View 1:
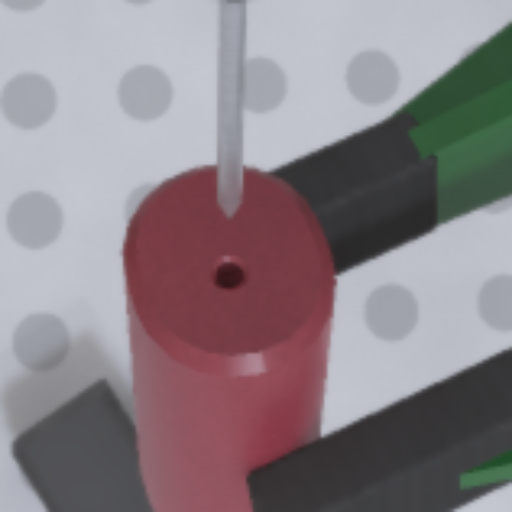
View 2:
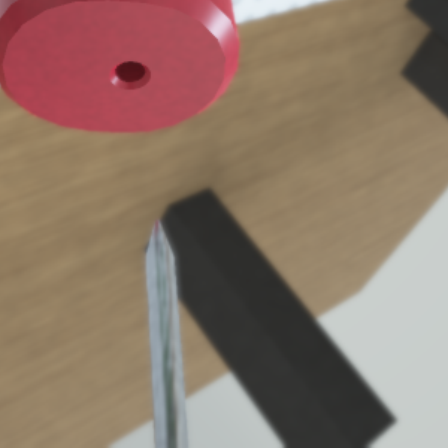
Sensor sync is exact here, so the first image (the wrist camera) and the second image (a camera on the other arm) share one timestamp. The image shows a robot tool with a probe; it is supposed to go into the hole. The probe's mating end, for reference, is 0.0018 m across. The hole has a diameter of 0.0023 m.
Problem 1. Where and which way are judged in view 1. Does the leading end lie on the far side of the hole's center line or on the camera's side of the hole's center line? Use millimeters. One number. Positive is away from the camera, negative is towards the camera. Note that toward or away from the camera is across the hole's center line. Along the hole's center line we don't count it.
-1.6
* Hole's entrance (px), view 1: (229, 273)
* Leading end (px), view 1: (229, 217)
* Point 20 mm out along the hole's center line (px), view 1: (231, 143)
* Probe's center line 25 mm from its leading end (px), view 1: (232, 27)
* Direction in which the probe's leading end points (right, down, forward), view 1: [0.00, 0.66, 0.75]
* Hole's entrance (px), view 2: (130, 75)
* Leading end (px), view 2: (157, 220)
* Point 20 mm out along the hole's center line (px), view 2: (139, 331)
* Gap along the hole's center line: 12.1 mm
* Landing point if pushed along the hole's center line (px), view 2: (149, 82)
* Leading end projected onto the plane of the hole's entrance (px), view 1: (228, 291)
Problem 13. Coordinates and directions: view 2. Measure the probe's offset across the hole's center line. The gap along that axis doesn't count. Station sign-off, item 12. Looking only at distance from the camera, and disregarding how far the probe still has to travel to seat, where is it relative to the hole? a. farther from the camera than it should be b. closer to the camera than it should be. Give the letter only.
a
